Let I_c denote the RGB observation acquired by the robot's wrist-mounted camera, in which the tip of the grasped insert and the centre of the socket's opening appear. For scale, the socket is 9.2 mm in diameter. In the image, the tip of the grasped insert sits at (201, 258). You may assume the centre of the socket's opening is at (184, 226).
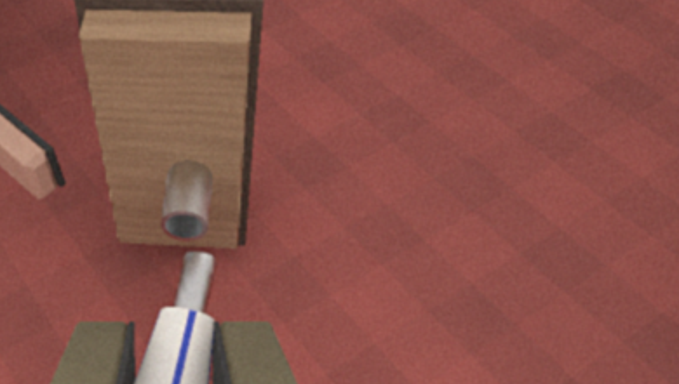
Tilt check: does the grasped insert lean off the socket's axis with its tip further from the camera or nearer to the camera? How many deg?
14° nearer
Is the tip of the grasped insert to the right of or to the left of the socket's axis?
Right
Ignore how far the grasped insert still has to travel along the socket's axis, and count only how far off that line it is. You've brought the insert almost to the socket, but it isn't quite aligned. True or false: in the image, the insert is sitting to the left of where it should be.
False
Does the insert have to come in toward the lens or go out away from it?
in
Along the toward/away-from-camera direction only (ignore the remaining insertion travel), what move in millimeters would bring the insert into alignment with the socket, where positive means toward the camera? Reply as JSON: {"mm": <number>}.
{"mm": 4.0}
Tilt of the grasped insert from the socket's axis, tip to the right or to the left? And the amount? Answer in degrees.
6° right
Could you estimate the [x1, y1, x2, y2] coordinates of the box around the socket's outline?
[165, 214, 202, 238]
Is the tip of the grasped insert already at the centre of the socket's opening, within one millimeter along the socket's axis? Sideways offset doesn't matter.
No
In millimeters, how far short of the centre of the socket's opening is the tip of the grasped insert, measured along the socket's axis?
6.3 mm
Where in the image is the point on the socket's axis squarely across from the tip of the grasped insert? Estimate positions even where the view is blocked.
(181, 246)
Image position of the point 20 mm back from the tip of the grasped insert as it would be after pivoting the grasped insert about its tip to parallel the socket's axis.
(194, 328)
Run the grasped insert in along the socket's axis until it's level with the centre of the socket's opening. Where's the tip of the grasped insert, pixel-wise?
(203, 238)
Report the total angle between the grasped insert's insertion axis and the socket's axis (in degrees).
16
